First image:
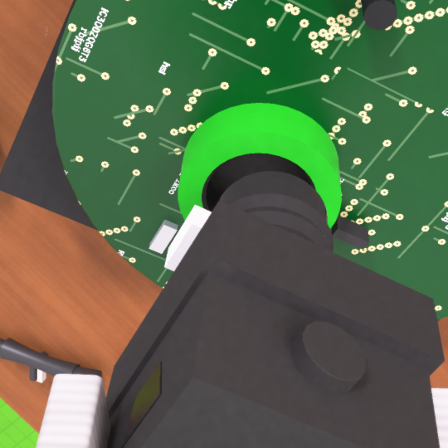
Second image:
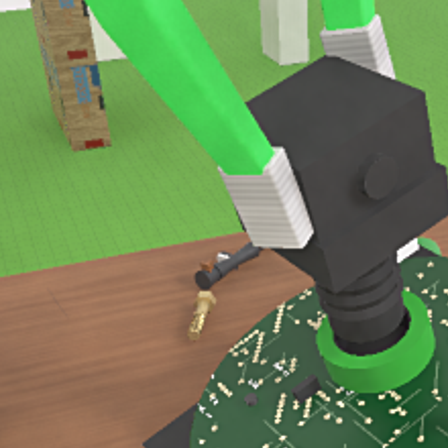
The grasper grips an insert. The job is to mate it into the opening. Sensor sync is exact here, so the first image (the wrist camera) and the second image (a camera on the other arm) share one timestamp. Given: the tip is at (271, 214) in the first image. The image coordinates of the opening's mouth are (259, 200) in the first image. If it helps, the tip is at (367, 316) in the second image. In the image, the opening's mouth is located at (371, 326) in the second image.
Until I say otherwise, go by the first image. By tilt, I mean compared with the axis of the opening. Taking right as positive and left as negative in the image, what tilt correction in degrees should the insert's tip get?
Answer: -2°
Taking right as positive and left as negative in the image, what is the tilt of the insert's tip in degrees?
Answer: 2°
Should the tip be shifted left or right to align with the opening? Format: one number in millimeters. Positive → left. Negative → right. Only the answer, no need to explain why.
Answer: 3.1
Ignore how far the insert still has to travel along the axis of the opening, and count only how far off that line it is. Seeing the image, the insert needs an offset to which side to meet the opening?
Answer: The left
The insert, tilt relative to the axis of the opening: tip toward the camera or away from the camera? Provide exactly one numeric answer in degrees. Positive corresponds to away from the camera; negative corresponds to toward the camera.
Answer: 4
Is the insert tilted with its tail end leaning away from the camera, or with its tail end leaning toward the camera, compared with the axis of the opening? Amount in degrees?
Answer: toward, 4°
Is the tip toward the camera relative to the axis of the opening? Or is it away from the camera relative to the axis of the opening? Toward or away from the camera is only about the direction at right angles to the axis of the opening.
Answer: toward
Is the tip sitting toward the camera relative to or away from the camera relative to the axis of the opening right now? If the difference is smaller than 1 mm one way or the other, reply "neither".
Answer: toward
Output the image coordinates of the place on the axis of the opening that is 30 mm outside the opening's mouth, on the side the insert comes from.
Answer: (256, 285)
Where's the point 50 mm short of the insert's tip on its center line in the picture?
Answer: (261, 371)
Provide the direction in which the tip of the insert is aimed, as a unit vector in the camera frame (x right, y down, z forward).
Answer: [0.10, -0.58, 0.80]
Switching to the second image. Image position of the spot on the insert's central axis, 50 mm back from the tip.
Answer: (336, 194)
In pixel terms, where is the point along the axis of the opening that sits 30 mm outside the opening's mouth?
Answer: (348, 261)
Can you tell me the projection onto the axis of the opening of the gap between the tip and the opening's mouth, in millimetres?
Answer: 8.0 mm
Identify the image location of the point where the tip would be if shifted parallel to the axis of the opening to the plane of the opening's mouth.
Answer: (372, 333)
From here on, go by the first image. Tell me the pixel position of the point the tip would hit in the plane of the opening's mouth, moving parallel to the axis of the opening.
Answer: (271, 194)
